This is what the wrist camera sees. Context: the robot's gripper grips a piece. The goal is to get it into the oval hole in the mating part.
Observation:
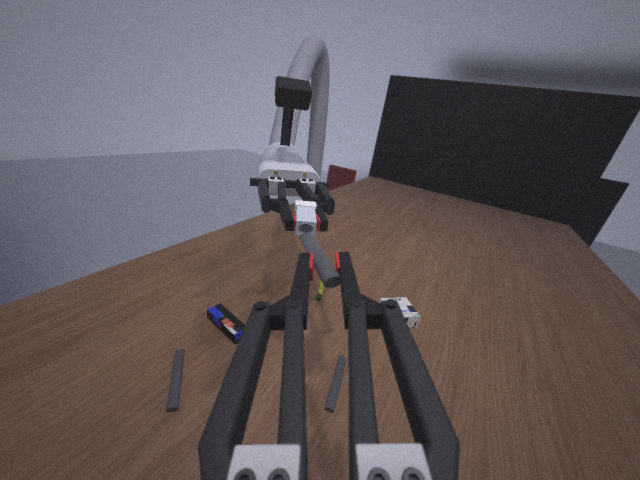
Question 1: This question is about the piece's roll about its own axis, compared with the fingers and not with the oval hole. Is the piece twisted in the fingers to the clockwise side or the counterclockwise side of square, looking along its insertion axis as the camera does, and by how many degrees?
the counterclockwise side, 11 degrees
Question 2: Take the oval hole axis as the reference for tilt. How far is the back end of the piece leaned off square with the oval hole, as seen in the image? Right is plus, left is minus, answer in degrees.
11°
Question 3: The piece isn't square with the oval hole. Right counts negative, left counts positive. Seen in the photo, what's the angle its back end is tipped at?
-11°
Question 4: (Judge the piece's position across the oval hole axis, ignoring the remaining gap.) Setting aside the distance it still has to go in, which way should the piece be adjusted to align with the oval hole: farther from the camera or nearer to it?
Nearer
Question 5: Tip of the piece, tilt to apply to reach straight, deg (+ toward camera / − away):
5°
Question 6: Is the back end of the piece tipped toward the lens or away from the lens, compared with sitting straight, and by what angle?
Toward the lens, 5°
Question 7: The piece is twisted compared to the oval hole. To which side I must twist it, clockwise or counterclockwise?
Clockwise
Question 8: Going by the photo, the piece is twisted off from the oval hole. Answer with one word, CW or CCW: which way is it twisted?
CCW
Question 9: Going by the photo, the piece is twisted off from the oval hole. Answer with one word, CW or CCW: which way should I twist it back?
CW
